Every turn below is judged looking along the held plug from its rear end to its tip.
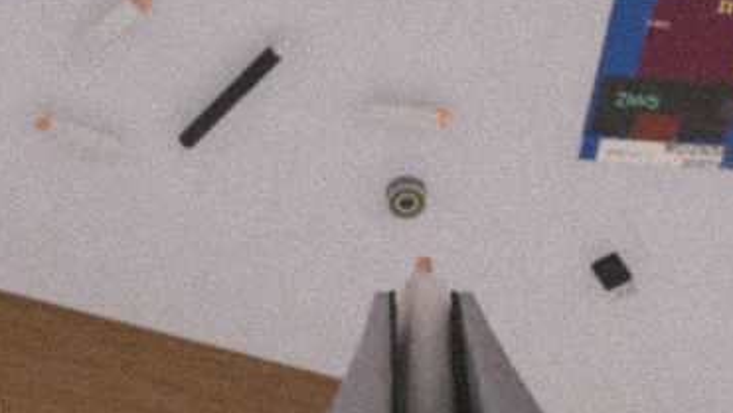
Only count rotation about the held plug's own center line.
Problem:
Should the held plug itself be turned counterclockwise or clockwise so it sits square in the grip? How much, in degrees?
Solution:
counterclockwise, 11°
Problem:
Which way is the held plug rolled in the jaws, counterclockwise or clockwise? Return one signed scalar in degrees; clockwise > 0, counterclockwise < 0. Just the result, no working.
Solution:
+11
